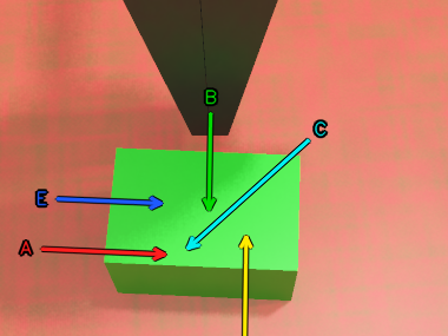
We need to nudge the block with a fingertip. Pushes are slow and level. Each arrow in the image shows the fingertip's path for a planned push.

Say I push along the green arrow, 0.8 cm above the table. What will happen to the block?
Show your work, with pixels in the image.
The push goes from (210, 113) to (209, 208).
In the image, it goes mostly down.
The center of mass is at (206, 226). Projected to the push's height, it's at (206, 234).
The push's line passes through the center of mass.
Pushing down, through the center of mass, slides it with almost no turn.
Answer: It slides along with almost no turn.
